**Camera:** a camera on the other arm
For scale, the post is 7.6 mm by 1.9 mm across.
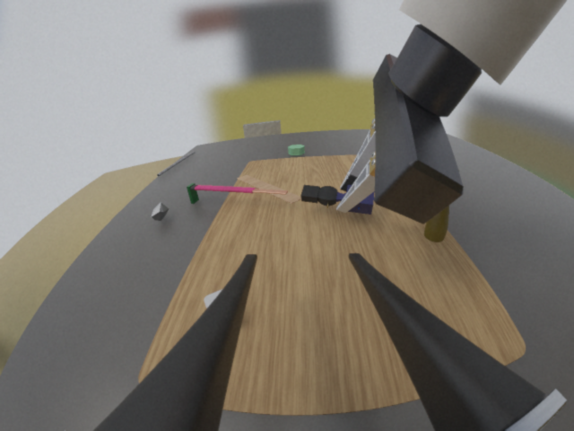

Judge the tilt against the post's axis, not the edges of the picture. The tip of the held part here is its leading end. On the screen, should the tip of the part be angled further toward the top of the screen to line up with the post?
No
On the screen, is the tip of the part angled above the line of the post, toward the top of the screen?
Yes
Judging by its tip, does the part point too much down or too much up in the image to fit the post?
up
